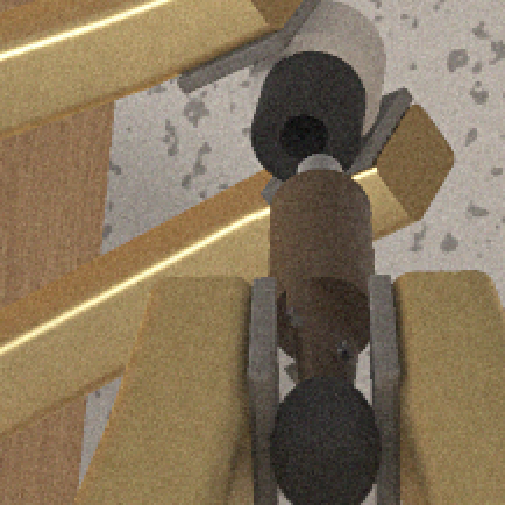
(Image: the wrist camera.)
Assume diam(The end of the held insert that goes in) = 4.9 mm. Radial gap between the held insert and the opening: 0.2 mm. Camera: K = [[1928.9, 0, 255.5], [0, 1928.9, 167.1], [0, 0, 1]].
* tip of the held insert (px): (319, 174)
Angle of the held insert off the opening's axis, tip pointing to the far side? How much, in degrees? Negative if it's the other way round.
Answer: 1
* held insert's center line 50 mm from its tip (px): (325, 440)
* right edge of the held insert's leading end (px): (342, 178)
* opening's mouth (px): (305, 138)
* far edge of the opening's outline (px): (300, 160)
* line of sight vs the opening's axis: 25°
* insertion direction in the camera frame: [0.11, -0.43, 0.90]
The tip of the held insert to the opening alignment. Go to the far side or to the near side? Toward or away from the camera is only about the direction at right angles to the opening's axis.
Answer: near side
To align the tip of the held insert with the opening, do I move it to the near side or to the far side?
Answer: near side
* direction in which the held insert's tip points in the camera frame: [0.02, -0.43, 0.90]
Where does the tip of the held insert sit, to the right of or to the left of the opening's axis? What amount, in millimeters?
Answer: right, 2.3 mm
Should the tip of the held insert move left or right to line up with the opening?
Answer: left
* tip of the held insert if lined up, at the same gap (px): (299, 161)
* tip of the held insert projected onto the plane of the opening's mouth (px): (324, 150)
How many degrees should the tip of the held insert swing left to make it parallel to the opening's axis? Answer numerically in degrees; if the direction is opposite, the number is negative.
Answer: -5
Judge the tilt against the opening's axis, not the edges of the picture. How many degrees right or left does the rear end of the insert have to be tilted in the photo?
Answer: 5° left.
